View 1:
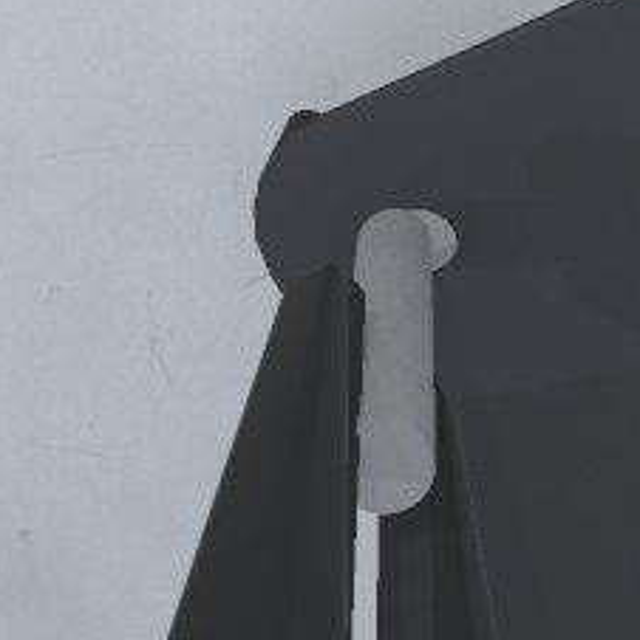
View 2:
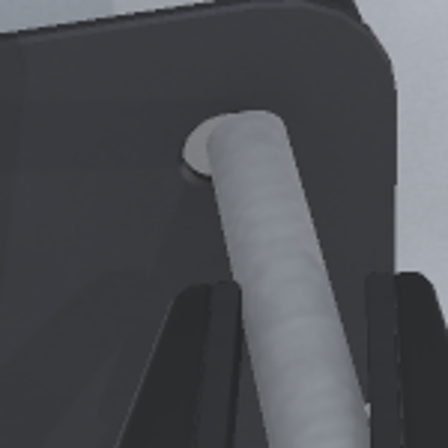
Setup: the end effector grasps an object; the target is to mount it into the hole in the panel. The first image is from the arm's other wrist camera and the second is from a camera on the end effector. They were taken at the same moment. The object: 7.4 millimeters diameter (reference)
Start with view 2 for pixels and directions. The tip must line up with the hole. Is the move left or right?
Left
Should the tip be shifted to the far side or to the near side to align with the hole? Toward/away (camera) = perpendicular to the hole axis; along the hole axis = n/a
Far side
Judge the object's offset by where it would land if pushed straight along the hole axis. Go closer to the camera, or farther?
Farther.
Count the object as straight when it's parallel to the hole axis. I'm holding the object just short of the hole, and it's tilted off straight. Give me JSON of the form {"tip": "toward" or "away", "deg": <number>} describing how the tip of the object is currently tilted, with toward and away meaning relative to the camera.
{"tip": "toward", "deg": 9}
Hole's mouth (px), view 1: (418, 247)
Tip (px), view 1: (394, 243)
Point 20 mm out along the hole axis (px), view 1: (388, 389)
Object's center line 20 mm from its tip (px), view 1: (388, 365)
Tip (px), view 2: (246, 139)
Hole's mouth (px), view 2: (226, 152)
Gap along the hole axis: 0.7 mm
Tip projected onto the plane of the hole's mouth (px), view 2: (245, 134)
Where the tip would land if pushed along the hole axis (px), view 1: (395, 238)
